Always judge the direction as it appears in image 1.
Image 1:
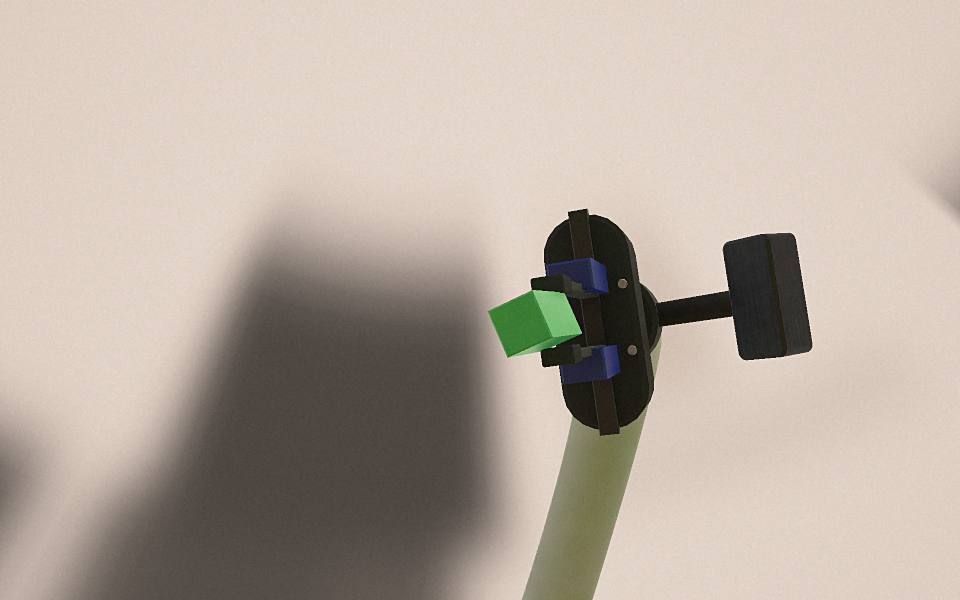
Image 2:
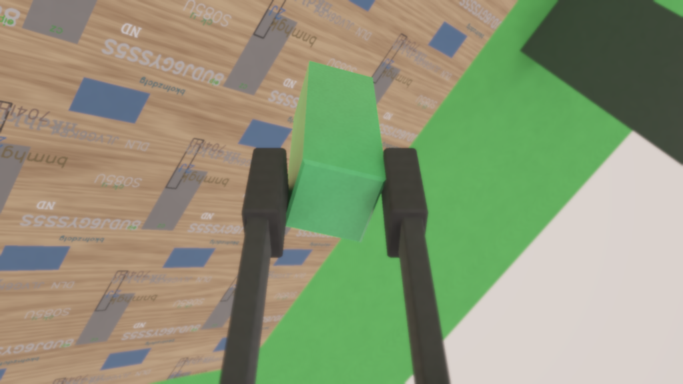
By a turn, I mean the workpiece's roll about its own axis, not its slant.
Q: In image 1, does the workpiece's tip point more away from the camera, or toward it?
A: Toward
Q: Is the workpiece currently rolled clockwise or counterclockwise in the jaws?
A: Counterclockwise
